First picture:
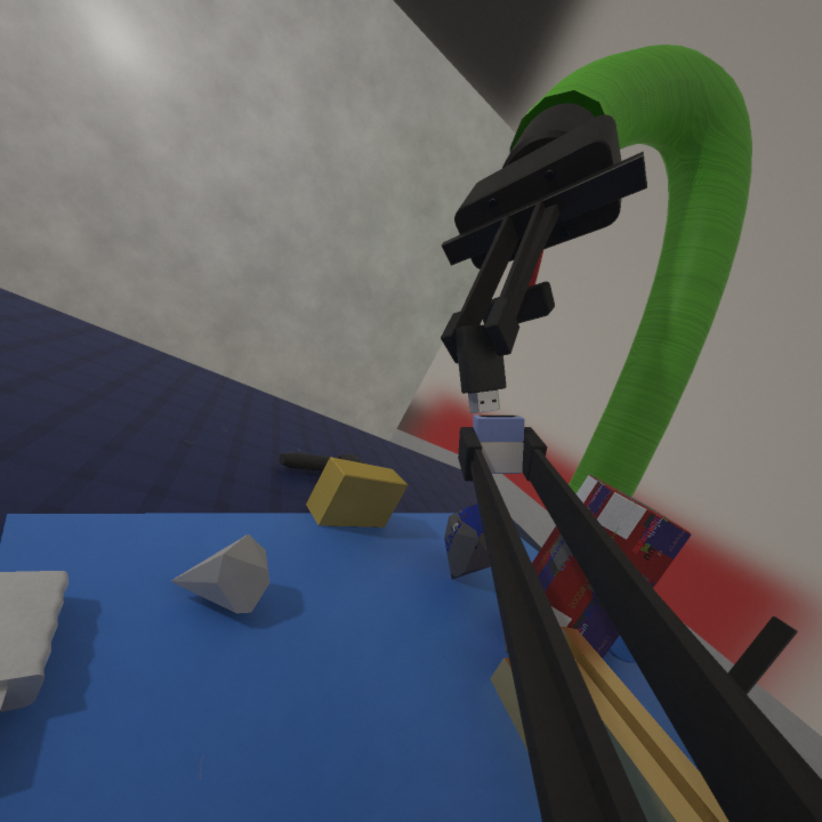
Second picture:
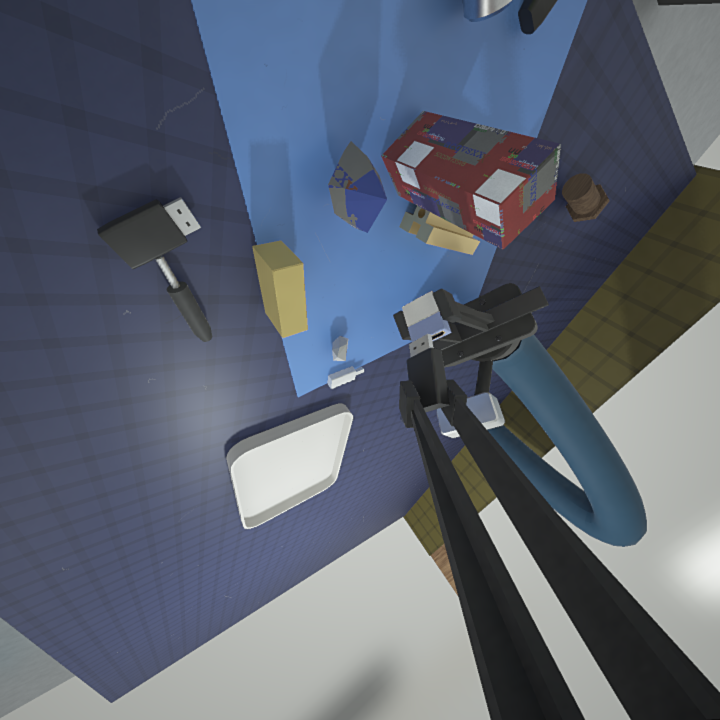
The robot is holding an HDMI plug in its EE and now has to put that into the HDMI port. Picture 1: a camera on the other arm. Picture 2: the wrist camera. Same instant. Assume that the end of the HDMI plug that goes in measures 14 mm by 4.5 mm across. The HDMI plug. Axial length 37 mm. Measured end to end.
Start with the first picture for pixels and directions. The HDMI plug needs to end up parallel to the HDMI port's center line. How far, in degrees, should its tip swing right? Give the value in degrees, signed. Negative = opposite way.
-8
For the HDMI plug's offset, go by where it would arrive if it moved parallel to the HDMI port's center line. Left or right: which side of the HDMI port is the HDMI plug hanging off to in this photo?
left
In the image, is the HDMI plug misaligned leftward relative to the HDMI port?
Yes
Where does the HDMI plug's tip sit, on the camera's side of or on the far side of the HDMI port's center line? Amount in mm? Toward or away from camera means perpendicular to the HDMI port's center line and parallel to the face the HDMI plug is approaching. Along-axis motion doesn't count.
far side, 5.7 mm
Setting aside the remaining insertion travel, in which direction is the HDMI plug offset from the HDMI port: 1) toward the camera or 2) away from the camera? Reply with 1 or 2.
2
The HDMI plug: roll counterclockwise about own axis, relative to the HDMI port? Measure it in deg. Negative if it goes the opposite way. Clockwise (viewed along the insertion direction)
20
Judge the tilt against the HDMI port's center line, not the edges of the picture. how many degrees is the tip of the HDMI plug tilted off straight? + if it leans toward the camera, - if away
+4°
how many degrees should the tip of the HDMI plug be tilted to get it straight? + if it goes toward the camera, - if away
-4°
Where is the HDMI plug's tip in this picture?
(486, 411)
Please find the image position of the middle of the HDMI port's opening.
(498, 416)
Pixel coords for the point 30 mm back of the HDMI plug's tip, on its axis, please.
(479, 343)
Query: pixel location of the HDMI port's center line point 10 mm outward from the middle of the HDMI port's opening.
(499, 392)
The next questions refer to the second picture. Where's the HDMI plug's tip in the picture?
(421, 339)
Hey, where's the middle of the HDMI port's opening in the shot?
(431, 338)
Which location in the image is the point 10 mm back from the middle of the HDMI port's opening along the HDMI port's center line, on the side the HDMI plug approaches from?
(437, 354)
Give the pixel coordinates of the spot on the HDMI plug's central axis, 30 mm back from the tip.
(428, 393)
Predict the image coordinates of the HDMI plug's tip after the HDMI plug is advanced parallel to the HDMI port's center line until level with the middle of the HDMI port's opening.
(420, 337)
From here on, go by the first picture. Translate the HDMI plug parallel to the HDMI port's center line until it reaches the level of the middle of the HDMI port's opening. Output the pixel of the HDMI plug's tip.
(486, 413)
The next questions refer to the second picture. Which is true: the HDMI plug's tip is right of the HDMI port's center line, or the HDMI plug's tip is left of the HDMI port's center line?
left
